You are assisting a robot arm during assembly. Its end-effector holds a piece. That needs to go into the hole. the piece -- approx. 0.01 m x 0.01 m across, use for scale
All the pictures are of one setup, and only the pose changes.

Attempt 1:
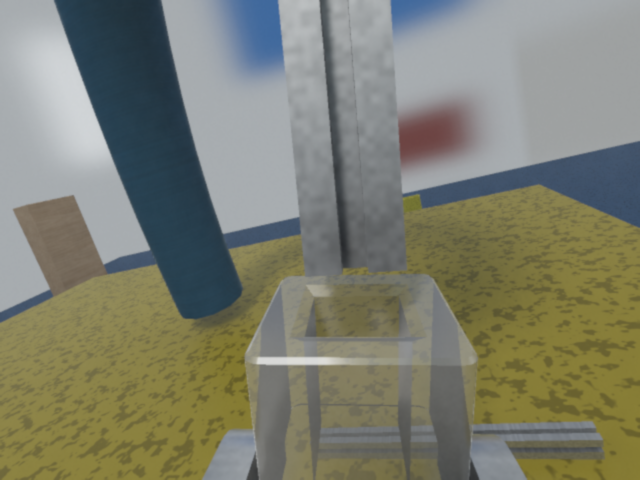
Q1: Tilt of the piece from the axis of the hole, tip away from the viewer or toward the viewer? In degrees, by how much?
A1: 8 degrees toward
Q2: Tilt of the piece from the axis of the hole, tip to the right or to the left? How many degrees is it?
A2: 3 degrees right
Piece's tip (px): (355, 263)
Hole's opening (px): (356, 306)
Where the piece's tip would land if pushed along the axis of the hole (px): (356, 298)
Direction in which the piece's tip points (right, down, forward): [0.09, 0.99, 0.12]

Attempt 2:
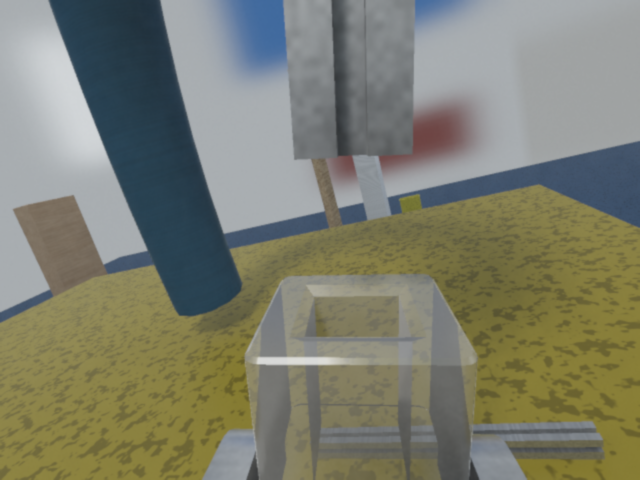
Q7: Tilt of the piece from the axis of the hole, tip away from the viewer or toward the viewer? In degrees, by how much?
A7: 0 degrees
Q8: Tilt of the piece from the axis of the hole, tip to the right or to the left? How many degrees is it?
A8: 0 degrees
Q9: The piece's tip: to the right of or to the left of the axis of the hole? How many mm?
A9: 0.0 mm
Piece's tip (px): (352, 154)
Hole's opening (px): (356, 306)
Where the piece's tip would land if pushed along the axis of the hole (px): (356, 306)
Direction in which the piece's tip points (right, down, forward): [0.05, 0.96, 0.27]

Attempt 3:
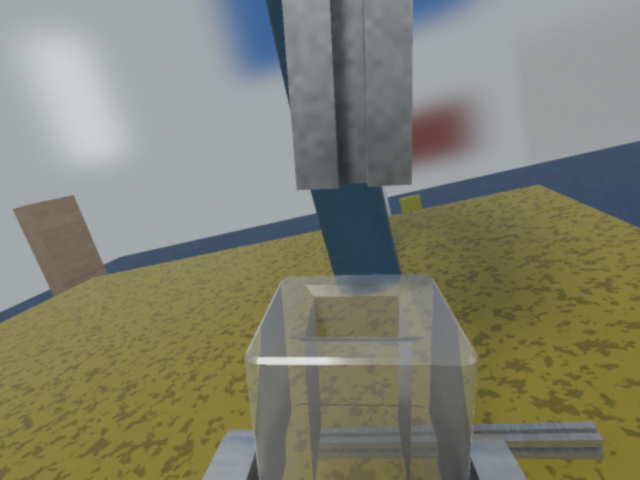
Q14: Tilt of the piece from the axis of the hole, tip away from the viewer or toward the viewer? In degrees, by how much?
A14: 0 degrees
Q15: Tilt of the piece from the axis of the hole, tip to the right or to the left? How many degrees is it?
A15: 1 degree right
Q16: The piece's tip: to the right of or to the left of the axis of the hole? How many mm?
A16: 0.0 mm
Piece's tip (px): (353, 180)
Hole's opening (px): (356, 306)
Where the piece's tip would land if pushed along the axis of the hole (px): (356, 305)
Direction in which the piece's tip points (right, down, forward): [0.06, 0.96, 0.26]

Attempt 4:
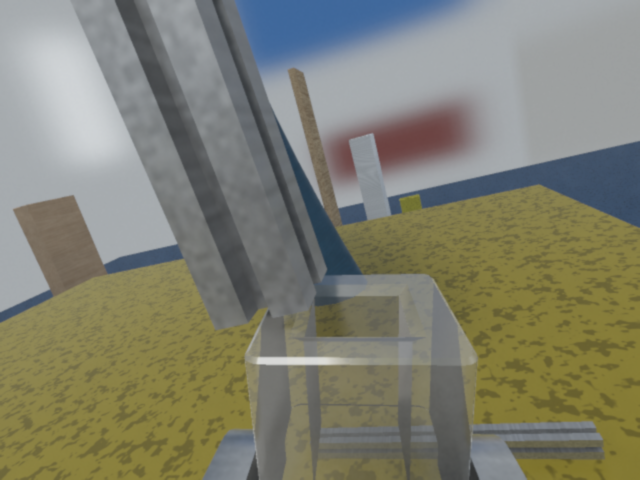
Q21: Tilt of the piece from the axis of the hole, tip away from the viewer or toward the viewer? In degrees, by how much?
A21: 2 degrees toward
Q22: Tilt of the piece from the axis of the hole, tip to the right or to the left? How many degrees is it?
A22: 15 degrees right
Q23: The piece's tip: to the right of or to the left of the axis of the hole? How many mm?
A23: 8.7 mm left
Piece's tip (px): (276, 297)
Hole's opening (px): (356, 306)
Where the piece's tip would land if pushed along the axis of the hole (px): (277, 311)
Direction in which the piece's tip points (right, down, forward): [0.31, 0.92, 0.23]
